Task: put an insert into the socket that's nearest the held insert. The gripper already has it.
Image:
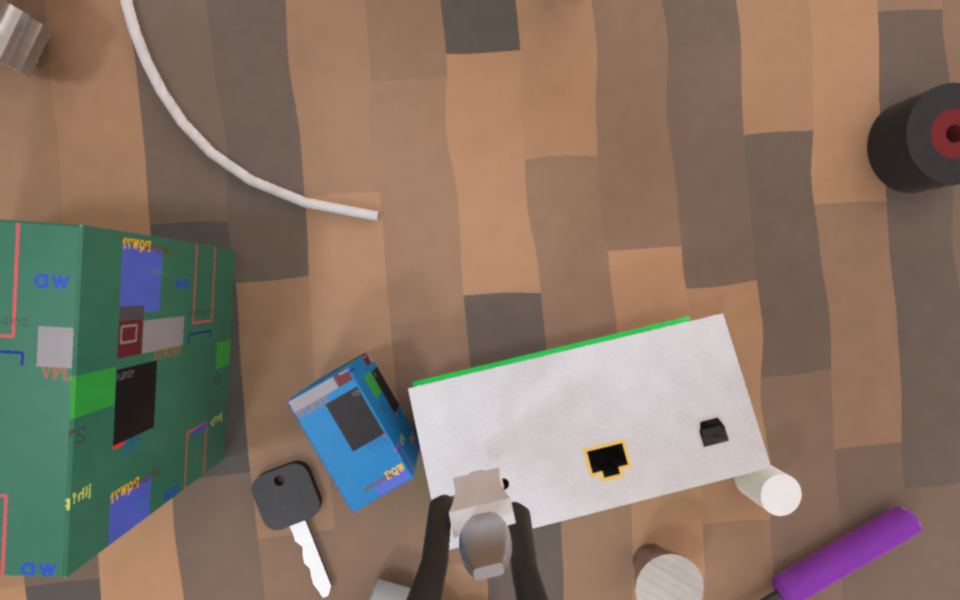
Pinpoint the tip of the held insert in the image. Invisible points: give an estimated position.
x=477, y=476
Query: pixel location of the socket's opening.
x=499, y=484
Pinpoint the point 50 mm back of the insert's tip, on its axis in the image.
x=484, y=533
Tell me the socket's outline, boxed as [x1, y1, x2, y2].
[490, 478, 508, 491]
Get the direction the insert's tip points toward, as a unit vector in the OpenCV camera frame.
[-0.03, 0.15, 0.99]
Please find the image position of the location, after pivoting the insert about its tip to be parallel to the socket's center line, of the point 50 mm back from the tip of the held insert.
x=479, y=532
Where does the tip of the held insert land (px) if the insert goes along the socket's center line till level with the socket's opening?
x=476, y=466
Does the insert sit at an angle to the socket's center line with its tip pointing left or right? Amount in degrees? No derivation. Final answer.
Left, 1.1°
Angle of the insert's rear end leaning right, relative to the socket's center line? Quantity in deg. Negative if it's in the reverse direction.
1.1
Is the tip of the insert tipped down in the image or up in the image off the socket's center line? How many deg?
Up, 0.4°
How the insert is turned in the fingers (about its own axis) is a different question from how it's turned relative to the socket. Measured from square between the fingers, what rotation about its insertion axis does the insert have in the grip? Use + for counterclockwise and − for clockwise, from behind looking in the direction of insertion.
18.4°
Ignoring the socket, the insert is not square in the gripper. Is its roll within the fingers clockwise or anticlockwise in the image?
Anticlockwise
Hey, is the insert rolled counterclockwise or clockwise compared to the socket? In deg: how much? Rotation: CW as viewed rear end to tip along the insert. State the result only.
Clockwise, 1.2°
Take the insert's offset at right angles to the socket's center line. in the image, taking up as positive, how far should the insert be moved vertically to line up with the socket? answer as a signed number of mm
-5.6 mm
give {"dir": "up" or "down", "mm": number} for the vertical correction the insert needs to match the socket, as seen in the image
{"dir": "down", "mm": 5.6}
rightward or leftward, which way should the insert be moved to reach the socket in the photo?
rightward
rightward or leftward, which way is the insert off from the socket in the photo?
leftward
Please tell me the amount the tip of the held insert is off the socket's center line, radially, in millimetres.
9.3 mm
